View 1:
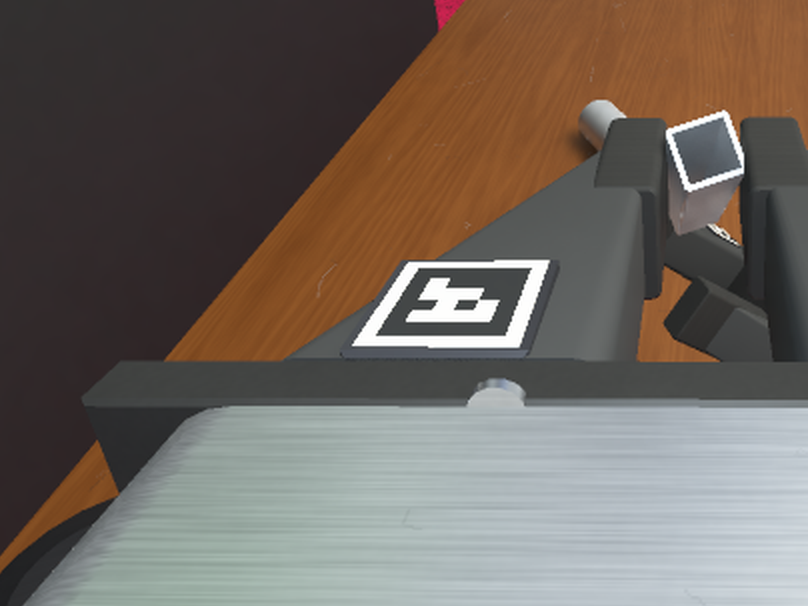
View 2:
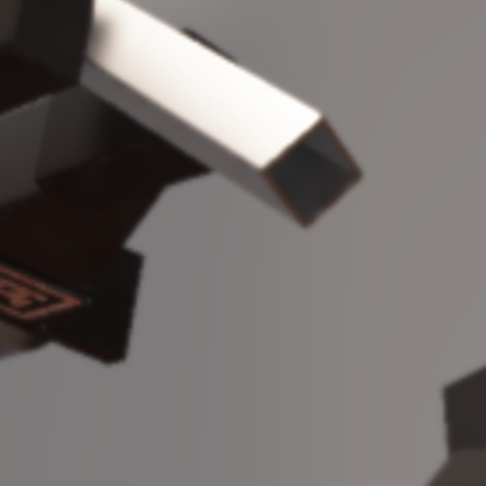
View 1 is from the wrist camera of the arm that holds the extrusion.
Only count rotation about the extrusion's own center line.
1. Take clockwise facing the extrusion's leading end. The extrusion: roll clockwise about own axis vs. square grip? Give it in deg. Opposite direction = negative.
19

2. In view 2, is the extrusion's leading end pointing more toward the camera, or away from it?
Toward
